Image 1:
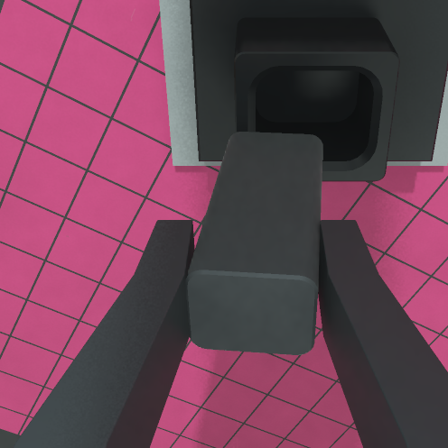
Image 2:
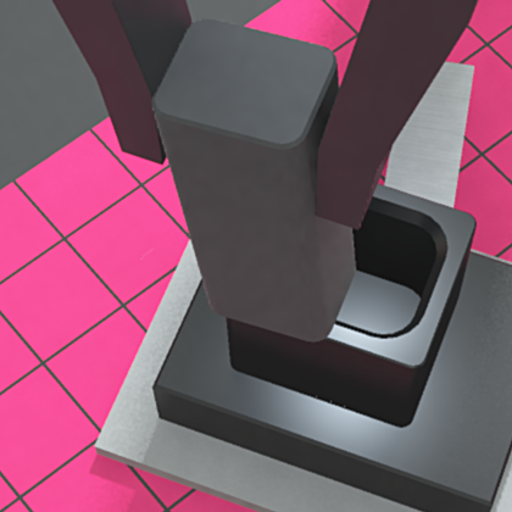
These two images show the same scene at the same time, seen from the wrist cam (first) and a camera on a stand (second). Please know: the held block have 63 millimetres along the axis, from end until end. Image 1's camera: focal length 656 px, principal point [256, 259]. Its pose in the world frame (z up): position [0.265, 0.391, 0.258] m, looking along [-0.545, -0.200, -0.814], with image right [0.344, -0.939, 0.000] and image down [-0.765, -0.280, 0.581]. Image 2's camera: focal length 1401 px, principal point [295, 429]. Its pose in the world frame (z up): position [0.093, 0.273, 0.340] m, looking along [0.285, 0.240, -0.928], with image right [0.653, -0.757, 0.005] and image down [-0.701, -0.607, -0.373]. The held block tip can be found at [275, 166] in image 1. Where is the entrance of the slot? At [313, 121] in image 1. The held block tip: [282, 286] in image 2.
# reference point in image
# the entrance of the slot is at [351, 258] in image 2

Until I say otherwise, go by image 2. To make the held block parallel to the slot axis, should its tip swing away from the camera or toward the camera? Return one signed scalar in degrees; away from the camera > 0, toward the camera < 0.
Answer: 2
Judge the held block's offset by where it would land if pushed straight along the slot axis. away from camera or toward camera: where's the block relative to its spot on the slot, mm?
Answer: toward camera, 8 mm
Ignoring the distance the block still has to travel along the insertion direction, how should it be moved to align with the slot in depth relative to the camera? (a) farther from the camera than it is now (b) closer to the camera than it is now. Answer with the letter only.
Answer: a
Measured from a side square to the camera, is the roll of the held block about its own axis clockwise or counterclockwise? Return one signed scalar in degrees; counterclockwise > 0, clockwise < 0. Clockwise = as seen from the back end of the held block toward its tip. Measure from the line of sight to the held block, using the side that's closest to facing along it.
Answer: -30
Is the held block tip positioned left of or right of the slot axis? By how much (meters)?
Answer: left, 0.013 m
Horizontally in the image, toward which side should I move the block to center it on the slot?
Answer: The right.
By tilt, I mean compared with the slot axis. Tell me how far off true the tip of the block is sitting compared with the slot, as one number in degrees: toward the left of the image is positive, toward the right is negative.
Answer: -5°
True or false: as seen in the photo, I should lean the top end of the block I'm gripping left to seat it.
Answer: False
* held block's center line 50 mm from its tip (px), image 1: [257, 275]
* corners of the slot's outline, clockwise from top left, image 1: [255, 73], [377, 73], [367, 164], [255, 164]
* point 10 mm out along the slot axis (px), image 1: [316, 137]
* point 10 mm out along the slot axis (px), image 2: [354, 232]
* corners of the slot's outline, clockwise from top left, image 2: [301, 181], [446, 229], [404, 338], [255, 287]
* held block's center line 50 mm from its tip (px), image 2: [253, 132]
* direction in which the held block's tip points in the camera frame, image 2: [0.08, 0.41, 0.91]
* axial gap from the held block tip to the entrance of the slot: 0.003 m
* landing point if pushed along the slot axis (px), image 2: [282, 292]
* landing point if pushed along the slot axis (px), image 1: [274, 161]
